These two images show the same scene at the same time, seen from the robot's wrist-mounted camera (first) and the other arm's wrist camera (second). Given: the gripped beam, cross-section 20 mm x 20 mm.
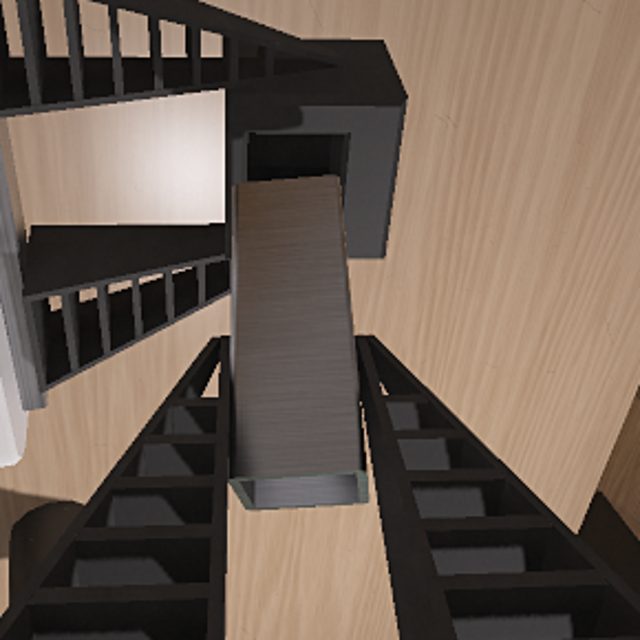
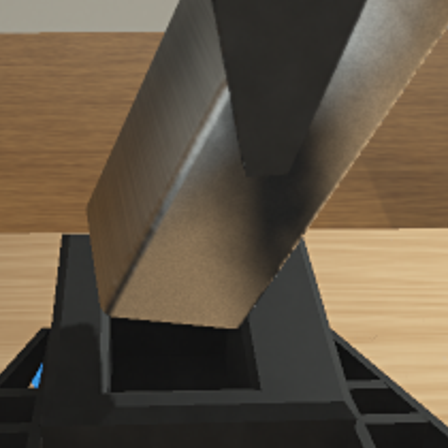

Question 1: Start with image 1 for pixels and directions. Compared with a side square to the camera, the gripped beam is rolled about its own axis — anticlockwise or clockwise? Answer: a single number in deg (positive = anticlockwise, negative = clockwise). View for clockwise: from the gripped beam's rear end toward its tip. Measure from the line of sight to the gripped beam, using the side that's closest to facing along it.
4
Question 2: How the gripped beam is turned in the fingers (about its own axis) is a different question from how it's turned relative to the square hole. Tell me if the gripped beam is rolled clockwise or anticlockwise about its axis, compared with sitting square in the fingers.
anticlockwise
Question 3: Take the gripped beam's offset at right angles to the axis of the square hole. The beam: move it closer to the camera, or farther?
Farther
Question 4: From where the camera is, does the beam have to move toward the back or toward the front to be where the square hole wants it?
back
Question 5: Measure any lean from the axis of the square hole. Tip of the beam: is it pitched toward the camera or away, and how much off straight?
Toward, 20°
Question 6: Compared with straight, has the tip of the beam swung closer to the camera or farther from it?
closer
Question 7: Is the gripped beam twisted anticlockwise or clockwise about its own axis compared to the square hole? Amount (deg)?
anticlockwise, 9 degrees
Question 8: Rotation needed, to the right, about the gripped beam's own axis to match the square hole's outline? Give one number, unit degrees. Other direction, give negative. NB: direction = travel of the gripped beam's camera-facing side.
9
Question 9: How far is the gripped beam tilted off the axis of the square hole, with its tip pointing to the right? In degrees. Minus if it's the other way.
3
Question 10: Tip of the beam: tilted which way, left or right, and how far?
3° to the right
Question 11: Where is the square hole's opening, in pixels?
(294, 176)
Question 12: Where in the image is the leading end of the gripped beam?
(290, 208)
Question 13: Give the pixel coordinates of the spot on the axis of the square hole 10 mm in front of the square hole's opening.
(297, 203)
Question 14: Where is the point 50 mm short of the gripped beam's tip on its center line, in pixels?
(302, 484)
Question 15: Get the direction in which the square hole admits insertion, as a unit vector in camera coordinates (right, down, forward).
[-0.05, -0.50, 0.86]
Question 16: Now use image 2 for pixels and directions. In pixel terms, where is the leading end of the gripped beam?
(161, 263)
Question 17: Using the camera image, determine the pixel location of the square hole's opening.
(175, 327)
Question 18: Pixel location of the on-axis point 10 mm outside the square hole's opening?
(178, 281)
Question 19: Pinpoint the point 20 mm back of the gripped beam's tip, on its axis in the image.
(222, 153)
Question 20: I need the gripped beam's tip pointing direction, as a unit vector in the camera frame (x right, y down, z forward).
[-0.38, 0.77, 0.51]
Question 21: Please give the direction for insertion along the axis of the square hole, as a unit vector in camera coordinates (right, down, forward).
[-0.03, 0.83, 0.56]
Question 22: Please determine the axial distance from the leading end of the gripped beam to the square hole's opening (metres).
0.0155 m
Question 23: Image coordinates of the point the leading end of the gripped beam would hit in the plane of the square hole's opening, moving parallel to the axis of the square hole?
(158, 337)
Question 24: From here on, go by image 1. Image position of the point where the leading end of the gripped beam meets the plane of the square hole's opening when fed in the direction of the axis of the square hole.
(286, 166)
